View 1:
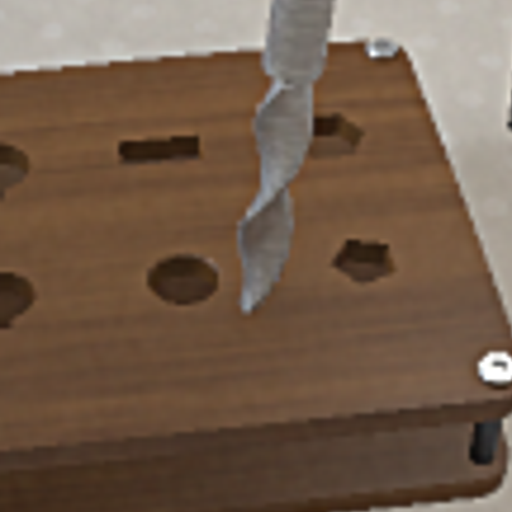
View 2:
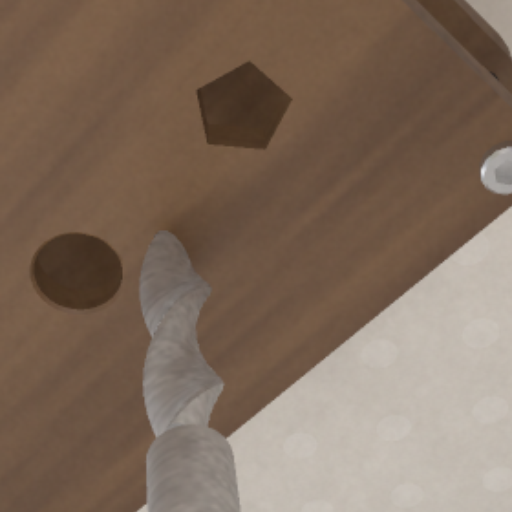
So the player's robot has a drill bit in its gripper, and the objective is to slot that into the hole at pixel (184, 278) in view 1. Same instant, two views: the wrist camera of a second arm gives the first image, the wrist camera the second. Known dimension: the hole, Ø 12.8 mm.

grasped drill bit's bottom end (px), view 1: [254, 295]
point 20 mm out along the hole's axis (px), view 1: [181, 196]
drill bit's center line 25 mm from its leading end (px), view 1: [272, 187]
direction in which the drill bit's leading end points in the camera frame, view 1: [-0.04, 0.71, 0.71]
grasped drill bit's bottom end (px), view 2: [173, 259]
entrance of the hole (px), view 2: [77, 274]
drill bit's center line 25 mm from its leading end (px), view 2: [180, 349]
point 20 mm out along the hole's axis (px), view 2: [67, 358]
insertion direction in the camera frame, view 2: [0.05, -0.70, 0.71]
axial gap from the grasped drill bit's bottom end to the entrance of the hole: 2 mm
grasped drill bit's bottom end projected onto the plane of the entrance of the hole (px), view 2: [173, 253]
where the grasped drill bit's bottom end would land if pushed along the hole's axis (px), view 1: [254, 301]
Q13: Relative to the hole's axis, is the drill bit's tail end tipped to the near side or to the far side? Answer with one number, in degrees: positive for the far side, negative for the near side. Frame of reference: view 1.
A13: 3.0
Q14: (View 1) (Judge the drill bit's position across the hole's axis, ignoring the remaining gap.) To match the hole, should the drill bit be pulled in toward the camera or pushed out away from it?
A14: Pushed out
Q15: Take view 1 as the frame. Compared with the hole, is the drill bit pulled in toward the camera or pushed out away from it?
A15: Pulled in
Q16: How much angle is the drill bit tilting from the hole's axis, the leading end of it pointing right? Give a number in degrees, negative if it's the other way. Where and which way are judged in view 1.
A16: -6.7
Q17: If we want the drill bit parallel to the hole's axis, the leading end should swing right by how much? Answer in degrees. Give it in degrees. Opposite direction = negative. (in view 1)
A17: 6.7
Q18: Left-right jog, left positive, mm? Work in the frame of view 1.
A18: 13 mm
